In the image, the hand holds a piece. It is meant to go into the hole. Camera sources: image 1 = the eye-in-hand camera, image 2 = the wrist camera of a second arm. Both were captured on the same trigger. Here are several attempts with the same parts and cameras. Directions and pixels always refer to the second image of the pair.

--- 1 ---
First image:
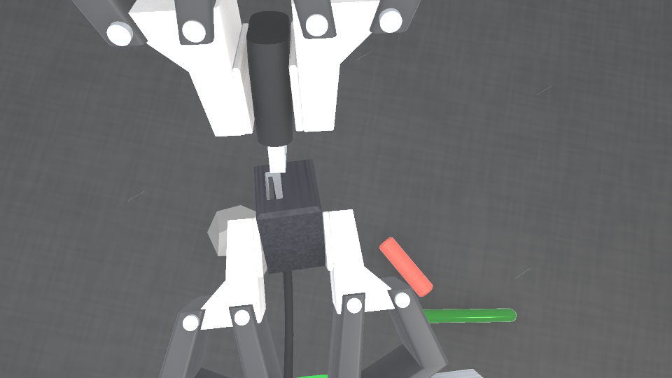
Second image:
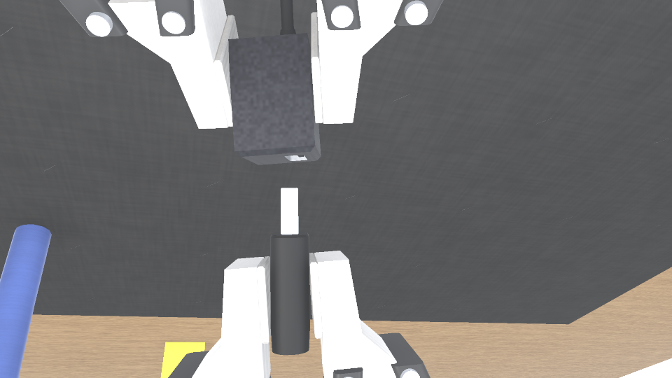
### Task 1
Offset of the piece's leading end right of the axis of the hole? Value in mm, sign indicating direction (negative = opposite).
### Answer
-2
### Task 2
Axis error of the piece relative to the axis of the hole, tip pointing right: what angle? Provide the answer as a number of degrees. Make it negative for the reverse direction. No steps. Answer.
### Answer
3.4
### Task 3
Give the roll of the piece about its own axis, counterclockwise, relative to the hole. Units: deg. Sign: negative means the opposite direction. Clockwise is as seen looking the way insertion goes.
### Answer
-6.2
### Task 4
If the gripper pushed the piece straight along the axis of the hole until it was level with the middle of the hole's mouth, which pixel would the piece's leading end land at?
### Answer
(287,159)

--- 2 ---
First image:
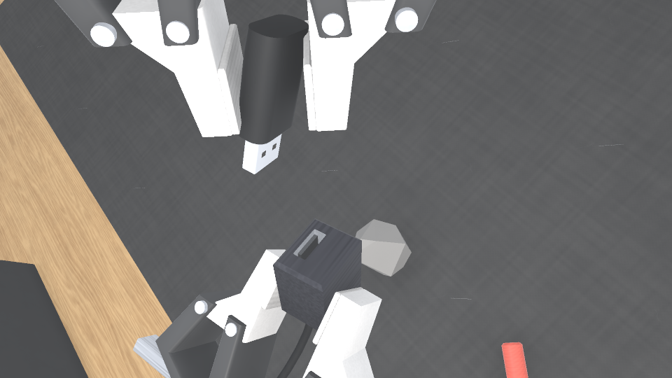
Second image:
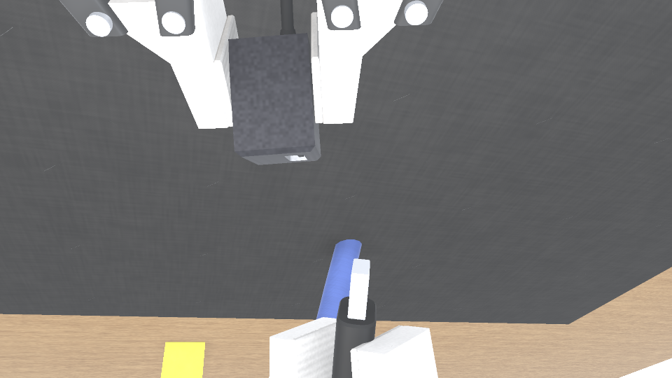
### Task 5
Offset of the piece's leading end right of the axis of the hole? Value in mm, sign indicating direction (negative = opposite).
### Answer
15
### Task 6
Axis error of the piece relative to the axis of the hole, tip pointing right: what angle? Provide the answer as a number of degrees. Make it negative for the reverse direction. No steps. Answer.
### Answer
8.1
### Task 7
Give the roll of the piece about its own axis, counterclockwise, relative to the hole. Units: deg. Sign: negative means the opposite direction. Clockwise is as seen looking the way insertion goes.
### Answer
3.7
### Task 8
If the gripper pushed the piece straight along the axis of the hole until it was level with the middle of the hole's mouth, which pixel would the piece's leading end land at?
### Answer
(352,153)

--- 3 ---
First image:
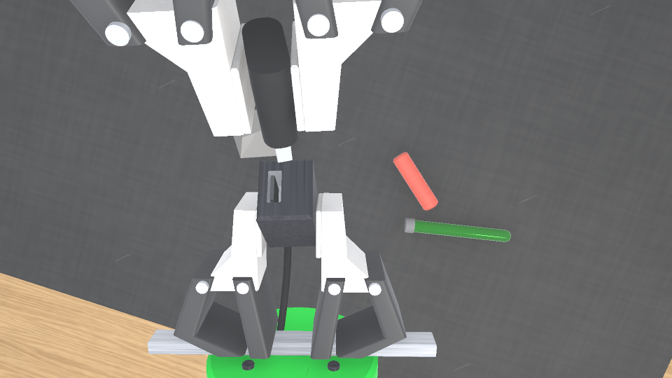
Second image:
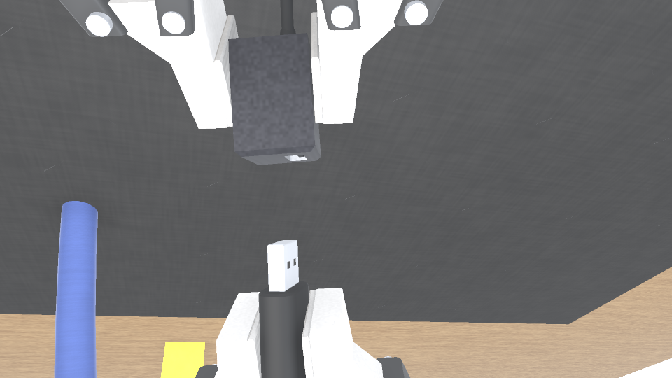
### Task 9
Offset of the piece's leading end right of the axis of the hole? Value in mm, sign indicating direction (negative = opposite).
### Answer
-5
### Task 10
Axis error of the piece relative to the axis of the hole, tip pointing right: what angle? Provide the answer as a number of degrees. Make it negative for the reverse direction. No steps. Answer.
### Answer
1.9
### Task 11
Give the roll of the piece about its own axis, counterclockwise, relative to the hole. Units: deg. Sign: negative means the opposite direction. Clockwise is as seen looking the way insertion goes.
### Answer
11.3
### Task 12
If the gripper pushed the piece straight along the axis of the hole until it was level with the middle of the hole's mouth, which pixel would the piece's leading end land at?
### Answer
(277,160)

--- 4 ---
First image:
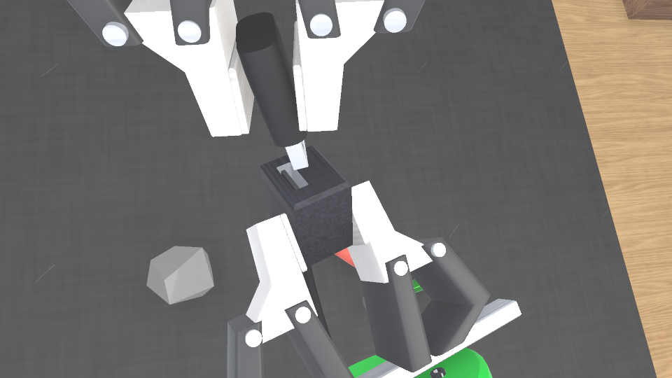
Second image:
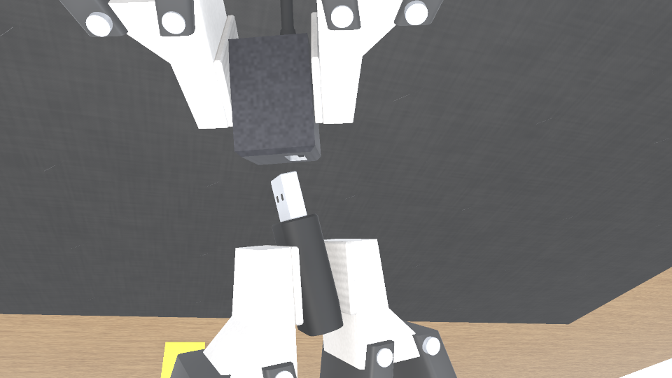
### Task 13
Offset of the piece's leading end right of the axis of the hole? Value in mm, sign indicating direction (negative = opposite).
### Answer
-4
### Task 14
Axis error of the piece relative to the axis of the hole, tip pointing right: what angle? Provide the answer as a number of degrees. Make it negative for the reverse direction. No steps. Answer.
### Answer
-9.9
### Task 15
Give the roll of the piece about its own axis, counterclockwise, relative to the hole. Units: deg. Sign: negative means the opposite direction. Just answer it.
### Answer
-22.3
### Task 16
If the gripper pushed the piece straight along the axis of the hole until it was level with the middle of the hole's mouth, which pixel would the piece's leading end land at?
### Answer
(281,160)

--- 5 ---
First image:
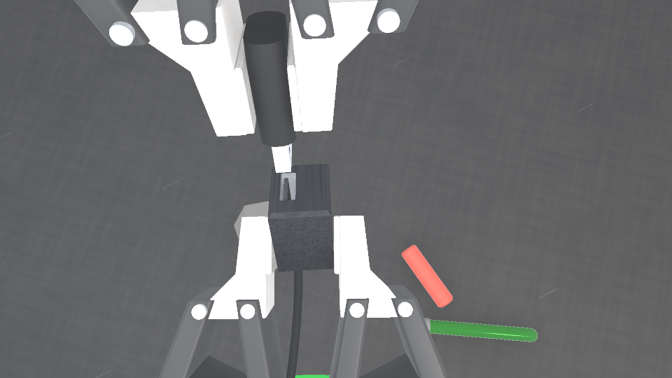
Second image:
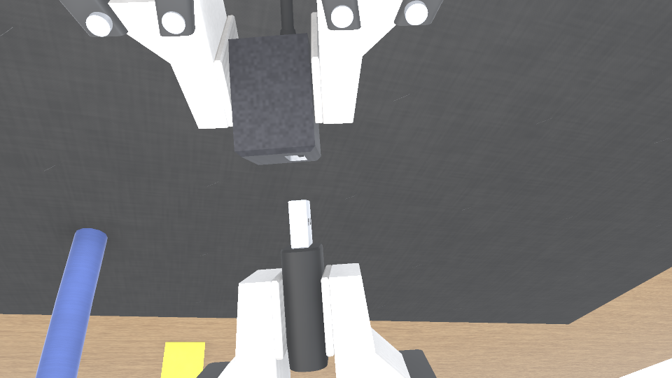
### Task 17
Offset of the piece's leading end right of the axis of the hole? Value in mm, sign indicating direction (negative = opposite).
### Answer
0
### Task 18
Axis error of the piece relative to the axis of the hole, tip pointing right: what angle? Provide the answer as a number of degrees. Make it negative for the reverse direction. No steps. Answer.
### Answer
0.0
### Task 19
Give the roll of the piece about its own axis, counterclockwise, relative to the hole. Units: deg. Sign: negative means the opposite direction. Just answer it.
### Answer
0.0
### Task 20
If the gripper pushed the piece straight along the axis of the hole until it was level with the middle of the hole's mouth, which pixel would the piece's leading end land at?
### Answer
(296,158)
